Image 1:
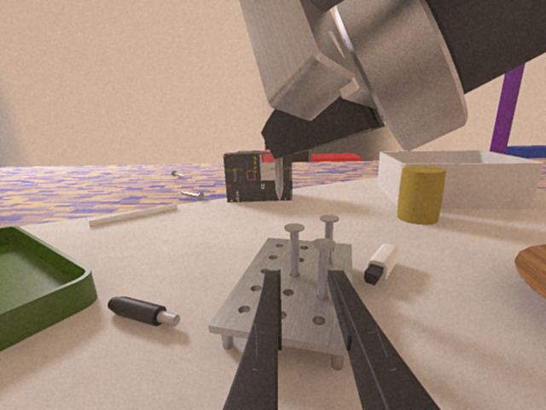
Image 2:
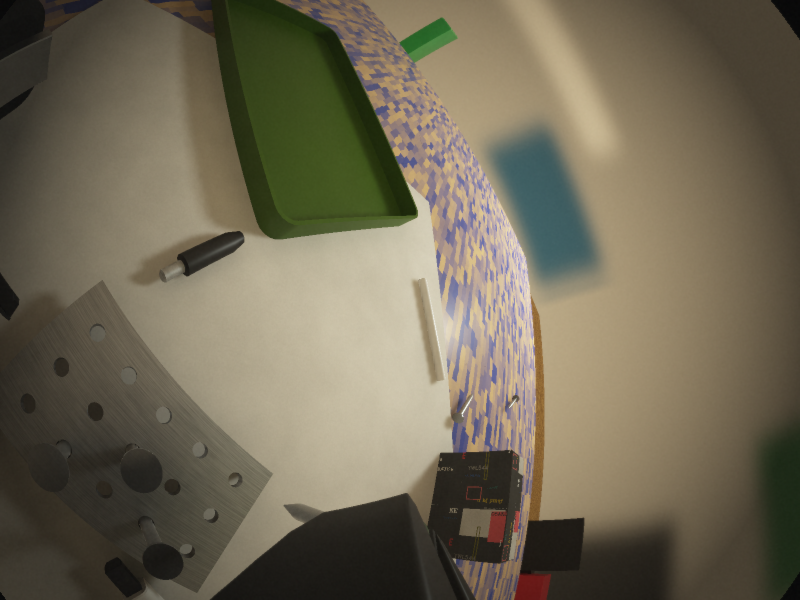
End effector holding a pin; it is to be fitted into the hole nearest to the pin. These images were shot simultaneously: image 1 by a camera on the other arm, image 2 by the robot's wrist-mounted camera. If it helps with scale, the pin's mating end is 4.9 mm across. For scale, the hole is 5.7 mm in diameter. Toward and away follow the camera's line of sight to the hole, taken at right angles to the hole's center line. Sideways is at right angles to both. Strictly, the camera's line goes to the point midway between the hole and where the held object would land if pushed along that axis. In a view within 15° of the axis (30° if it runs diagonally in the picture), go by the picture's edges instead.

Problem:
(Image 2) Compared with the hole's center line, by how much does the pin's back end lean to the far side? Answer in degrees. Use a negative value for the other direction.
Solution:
-0.5
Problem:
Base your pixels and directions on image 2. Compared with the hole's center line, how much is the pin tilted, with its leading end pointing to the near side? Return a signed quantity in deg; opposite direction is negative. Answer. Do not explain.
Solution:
-0.5
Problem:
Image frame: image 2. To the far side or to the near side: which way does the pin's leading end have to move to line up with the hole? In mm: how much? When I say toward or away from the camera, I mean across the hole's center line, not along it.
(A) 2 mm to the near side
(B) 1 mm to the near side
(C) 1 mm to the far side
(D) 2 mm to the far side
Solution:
A
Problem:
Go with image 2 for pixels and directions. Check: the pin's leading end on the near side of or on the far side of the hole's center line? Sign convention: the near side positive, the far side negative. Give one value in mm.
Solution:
-2
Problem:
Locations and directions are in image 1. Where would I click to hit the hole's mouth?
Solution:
[279, 245]
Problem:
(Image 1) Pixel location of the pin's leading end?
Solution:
[279, 200]
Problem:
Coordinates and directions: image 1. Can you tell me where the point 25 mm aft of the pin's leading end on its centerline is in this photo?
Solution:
[278, 161]
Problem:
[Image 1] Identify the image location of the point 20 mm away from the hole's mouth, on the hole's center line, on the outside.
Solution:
[278, 218]
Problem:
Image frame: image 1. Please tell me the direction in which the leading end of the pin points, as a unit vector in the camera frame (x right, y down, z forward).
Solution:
[0.03, 0.95, 0.31]
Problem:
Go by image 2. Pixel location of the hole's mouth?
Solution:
[235, 479]
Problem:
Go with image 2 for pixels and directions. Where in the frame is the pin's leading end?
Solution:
[284, 505]
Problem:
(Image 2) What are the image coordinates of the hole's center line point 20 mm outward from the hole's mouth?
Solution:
[260, 492]
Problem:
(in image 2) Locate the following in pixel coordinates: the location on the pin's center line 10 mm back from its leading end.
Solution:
[305, 514]
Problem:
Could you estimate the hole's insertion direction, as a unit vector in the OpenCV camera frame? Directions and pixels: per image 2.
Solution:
[-0.79, 0.25, 0.56]
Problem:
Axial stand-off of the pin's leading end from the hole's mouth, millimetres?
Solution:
32 mm
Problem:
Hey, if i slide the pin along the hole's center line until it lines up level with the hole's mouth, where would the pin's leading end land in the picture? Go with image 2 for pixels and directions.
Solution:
[238, 483]
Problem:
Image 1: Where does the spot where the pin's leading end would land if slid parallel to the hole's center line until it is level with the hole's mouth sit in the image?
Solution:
[280, 244]
